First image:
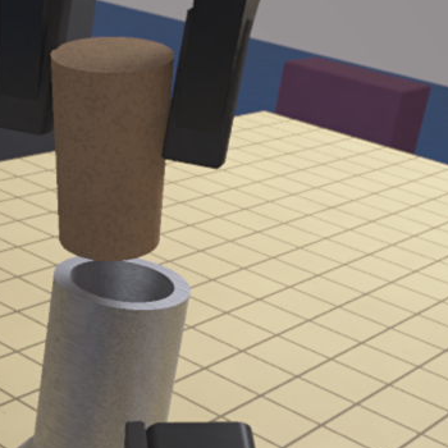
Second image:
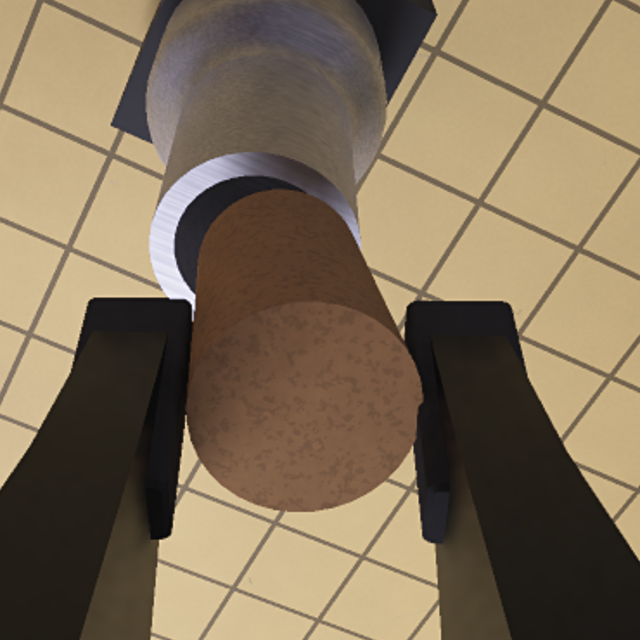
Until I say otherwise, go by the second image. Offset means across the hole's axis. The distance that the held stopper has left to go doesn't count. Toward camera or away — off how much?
2.6 mm toward the camera.
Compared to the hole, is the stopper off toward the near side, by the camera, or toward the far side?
Toward the near side, 2.6 mm.
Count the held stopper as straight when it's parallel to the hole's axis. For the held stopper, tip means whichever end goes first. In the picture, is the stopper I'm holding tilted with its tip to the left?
Yes
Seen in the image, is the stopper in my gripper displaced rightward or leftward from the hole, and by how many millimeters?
Rightward, 2.8 mm
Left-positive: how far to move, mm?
2.8 mm
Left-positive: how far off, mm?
-2.8 mm
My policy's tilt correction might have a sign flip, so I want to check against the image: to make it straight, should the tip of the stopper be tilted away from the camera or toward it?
The tip should be tilted toward the camera.
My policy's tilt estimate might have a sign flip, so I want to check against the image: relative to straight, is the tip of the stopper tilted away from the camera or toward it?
The tip is tilted away from the camera.
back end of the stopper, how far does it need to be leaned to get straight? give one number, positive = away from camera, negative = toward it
+8°
